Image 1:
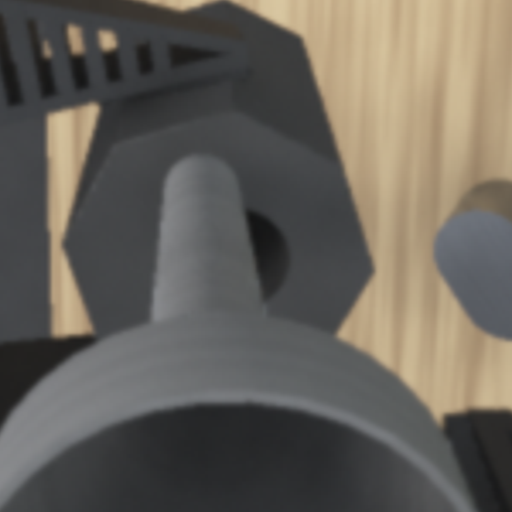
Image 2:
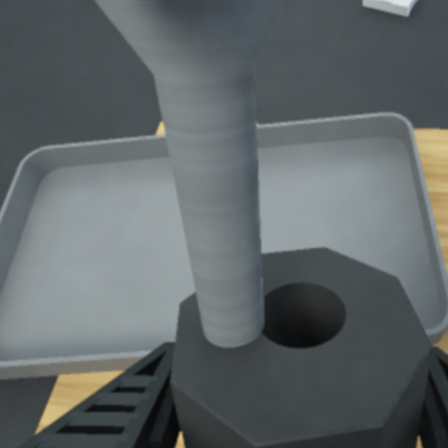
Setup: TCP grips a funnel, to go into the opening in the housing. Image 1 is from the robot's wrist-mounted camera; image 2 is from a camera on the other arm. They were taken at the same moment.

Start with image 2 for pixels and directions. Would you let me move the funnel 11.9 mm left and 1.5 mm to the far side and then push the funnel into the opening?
Not yet. That move goes the wrong way. Move the funnel 11.9 mm right and 1.5 mm to the far side. Then guide it straight in.
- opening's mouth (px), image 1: (233, 259)
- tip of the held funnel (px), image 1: (201, 189)
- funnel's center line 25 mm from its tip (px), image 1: (206, 274)
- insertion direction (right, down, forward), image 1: [0.01, -0.24, 0.97]
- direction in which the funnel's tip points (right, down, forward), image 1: [-0.01, -0.23, 0.97]
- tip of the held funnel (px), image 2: (233, 324)
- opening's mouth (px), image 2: (300, 312)
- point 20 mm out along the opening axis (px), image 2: (298, 219)
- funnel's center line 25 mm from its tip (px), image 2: (219, 198)
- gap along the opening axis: 0.3 mm
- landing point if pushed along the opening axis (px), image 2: (234, 325)
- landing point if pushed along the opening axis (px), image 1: (201, 188)
